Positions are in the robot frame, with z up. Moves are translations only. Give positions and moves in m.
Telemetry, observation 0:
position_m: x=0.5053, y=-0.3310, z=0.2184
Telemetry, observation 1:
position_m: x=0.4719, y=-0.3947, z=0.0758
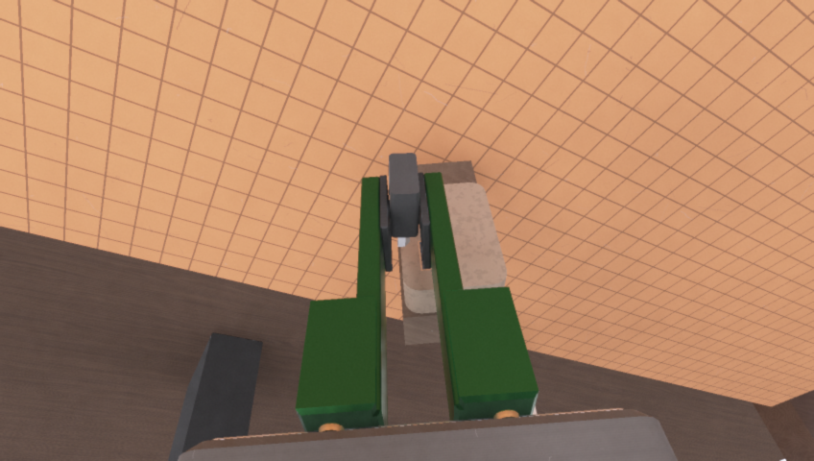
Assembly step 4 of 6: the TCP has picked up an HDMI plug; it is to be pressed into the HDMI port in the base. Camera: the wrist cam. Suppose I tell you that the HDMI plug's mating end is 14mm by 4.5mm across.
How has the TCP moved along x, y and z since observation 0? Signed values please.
x=-0.0334, y=-0.0637, z=-0.1426
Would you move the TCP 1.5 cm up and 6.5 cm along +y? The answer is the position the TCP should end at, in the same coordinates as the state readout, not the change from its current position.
x=0.4719, y=-0.3297, z=0.0908
